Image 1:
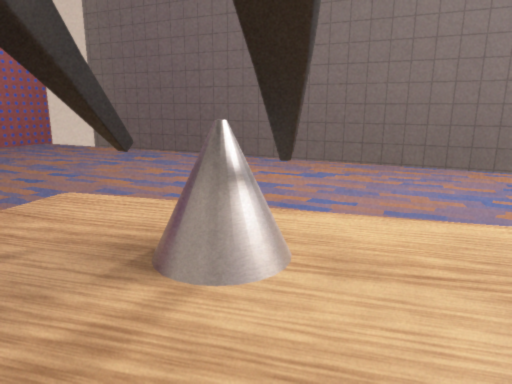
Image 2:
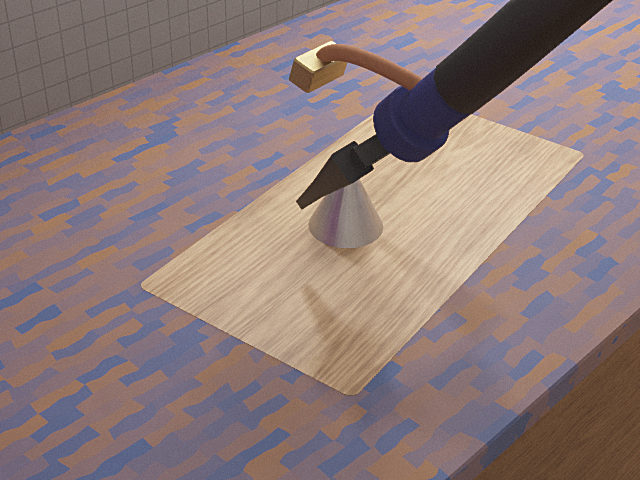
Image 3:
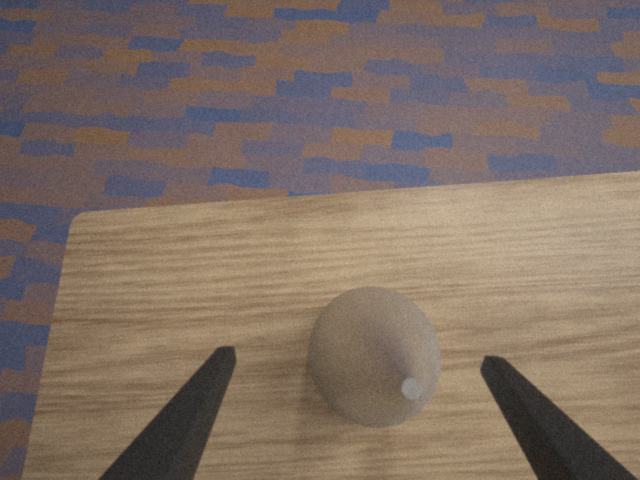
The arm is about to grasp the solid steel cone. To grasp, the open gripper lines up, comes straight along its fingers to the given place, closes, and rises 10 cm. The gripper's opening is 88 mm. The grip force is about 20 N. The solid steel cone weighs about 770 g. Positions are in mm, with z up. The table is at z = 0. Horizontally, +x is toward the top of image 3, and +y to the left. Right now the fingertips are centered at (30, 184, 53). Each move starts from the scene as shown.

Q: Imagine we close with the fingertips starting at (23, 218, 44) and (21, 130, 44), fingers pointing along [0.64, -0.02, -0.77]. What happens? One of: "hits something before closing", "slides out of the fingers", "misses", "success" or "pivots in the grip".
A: slides out of the fingers

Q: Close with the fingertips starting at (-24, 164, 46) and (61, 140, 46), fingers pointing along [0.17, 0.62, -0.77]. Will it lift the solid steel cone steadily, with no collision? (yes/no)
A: no

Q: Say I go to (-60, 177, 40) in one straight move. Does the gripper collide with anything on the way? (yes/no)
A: no

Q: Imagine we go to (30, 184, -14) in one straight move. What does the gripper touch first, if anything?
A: The solid steel cone
